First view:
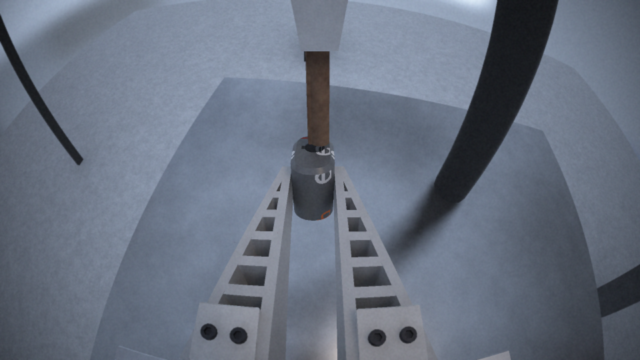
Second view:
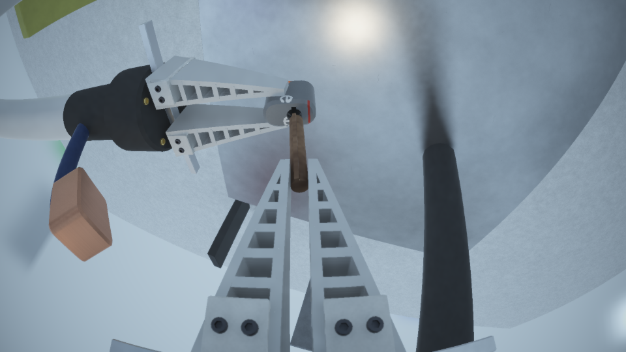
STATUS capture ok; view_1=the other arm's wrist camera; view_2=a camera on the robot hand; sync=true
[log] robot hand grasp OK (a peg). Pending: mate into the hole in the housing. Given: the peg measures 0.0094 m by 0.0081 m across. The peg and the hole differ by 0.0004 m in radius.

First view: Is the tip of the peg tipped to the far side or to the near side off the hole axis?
near side
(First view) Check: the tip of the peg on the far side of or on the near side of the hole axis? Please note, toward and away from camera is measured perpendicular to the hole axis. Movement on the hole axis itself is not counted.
far side
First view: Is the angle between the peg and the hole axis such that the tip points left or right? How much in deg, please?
right, 0.4°
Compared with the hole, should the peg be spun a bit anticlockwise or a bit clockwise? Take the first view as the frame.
clockwise
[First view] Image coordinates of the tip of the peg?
[320, 142]
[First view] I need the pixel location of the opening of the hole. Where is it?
[314, 147]
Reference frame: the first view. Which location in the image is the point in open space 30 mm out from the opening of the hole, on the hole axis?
[313, 82]
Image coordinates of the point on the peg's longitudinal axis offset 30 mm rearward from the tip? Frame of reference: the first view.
[319, 76]
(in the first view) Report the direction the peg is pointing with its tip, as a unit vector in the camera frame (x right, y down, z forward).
[0.01, 0.83, 0.56]
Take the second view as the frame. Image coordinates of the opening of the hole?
[294, 115]
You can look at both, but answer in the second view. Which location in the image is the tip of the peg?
[296, 120]
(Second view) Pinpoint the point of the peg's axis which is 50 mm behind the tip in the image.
[299, 181]
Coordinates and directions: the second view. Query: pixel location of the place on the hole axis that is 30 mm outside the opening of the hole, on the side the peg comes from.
[292, 147]
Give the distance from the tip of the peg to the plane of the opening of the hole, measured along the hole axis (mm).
2.0 mm
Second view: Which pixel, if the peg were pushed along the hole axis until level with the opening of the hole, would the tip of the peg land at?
[296, 118]
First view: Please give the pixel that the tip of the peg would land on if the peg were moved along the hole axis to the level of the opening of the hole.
[320, 146]
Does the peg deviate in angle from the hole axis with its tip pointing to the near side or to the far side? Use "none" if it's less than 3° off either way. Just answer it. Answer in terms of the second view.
none
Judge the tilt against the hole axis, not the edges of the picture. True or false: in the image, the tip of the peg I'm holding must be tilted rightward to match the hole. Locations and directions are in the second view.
True
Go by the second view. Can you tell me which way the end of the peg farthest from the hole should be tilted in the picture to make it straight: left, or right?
Left
